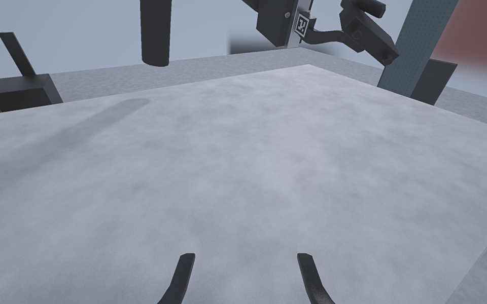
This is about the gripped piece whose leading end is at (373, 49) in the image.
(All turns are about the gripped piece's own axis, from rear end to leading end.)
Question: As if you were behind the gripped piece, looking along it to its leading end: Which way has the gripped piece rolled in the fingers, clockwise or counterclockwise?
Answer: counterclockwise
